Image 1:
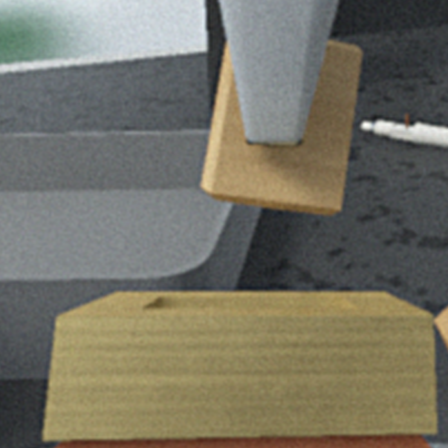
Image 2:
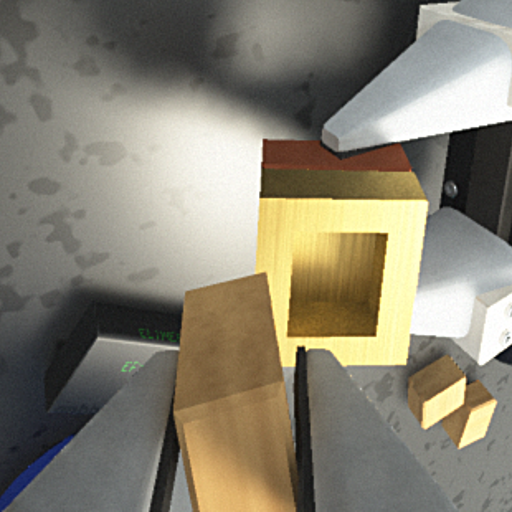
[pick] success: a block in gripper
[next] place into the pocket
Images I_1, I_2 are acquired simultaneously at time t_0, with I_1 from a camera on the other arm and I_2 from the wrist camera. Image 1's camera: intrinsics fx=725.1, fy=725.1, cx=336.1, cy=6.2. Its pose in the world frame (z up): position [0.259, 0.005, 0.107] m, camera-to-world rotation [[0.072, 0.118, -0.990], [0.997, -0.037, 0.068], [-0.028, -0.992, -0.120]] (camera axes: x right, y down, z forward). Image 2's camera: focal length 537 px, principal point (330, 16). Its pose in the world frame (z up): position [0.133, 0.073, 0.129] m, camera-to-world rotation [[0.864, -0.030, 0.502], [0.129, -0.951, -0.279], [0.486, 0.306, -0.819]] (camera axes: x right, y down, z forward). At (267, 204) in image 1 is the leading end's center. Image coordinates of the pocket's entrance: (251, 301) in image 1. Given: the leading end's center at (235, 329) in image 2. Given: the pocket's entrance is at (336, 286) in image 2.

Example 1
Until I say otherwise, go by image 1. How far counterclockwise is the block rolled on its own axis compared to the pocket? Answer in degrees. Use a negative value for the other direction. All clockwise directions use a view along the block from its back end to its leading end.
11
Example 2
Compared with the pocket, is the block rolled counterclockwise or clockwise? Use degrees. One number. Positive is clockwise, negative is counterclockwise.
-11
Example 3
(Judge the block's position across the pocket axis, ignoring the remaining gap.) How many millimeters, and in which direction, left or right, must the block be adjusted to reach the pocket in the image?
1.5 mm, left
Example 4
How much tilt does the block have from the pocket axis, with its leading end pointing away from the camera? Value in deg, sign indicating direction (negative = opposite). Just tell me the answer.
6
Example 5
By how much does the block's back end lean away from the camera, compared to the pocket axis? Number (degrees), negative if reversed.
-6
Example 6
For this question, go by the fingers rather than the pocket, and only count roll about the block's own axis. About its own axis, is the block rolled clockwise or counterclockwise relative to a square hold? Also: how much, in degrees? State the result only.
12 degrees counterclockwise
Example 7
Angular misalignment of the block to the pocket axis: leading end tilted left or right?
left
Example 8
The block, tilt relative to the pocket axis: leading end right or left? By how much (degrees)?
7 degrees left
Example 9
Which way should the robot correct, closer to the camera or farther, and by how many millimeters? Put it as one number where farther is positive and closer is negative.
-17.3 mm
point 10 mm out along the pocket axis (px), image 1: (255, 209)
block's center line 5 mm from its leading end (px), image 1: (273, 168)
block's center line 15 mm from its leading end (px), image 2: (238, 408)
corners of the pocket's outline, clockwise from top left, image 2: (294, 231), (388, 232), (376, 336), (286, 337)
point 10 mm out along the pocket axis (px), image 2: (343, 330)
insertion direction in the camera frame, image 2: [-0.10, -0.23, 0.97]
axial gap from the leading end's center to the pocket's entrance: 11.2 mm
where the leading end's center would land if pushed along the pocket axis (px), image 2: (240, 278)
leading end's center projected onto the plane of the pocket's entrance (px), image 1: (264, 290)
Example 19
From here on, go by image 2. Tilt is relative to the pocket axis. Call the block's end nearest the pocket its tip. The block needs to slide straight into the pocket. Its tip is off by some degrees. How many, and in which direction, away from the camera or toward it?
7 degrees, away from the camera.
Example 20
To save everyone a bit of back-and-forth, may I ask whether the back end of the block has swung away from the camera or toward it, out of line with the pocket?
Toward
